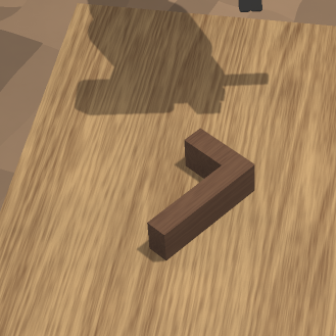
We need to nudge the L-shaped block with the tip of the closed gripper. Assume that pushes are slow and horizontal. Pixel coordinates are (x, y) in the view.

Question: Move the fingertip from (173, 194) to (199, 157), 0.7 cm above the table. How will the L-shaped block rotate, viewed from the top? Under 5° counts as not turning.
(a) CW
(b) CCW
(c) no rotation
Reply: a
